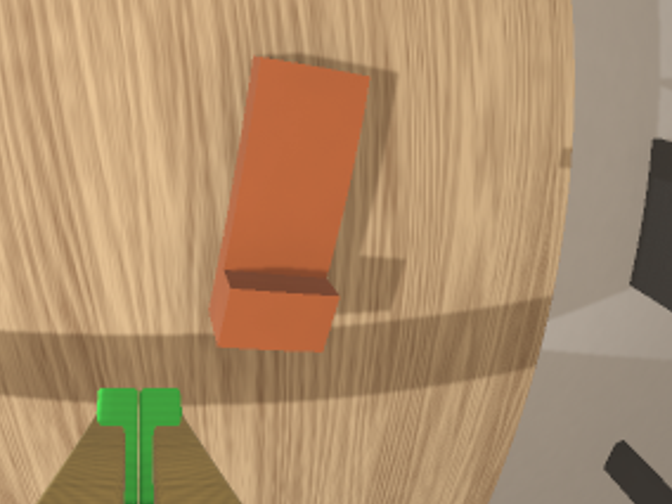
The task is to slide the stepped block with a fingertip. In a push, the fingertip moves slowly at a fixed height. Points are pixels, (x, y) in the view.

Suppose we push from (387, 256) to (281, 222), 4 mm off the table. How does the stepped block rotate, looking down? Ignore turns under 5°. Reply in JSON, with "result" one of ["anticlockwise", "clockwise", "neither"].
{"result": "neither"}
